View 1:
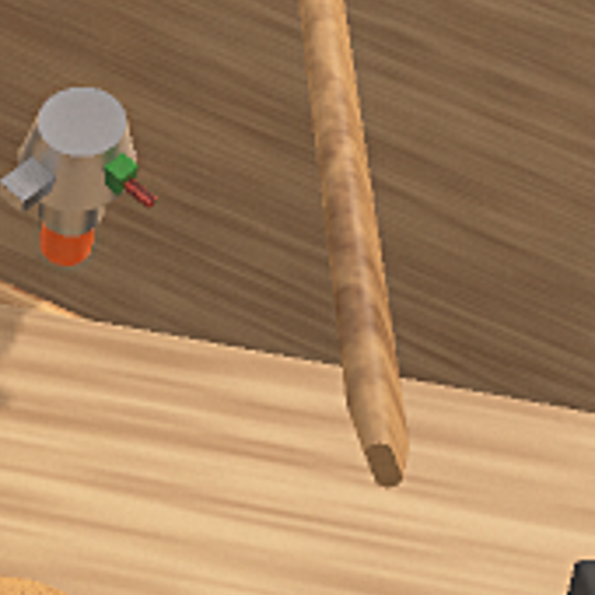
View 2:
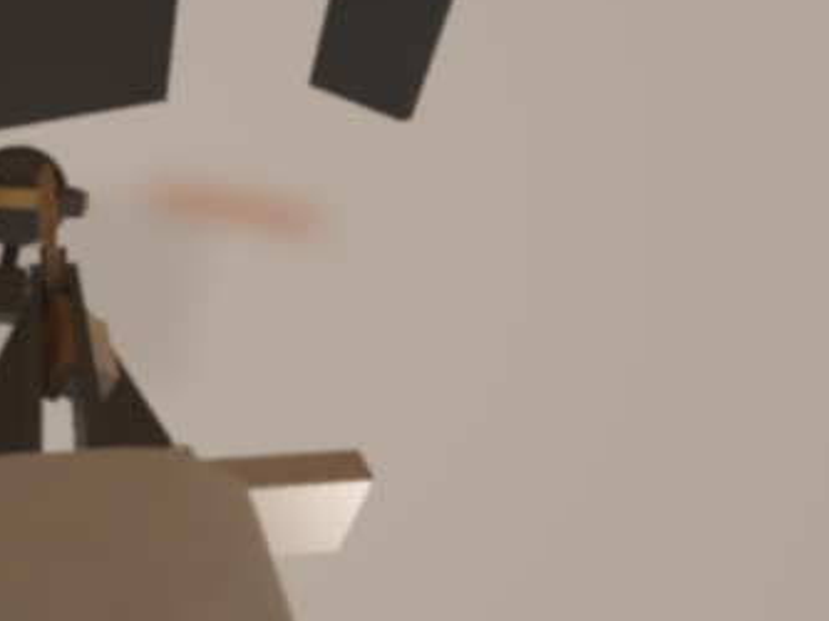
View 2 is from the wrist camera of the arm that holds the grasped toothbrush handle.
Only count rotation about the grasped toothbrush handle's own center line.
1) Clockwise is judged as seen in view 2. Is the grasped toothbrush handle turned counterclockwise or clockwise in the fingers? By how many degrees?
Clockwise, 26°

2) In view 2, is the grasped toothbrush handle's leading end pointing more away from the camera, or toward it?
Away

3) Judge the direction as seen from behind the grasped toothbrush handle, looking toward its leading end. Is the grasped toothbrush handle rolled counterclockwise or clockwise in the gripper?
Clockwise

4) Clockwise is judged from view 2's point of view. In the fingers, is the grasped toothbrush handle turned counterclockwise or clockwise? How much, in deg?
Clockwise, 26°

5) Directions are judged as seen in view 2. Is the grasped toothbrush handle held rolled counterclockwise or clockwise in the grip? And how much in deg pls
Clockwise, 26°
